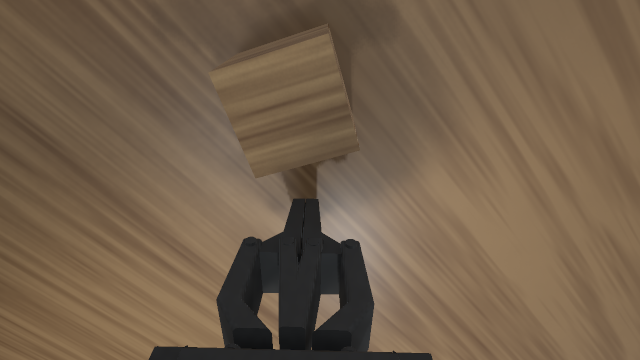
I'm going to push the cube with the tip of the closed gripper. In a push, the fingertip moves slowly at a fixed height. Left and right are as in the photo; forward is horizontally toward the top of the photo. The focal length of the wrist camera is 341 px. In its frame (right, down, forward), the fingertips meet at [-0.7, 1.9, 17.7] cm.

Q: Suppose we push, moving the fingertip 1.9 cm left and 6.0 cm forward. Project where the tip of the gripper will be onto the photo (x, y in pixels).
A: [259, 102]

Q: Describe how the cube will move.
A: It slides, and turns clockwise by about 20° (seen from above).
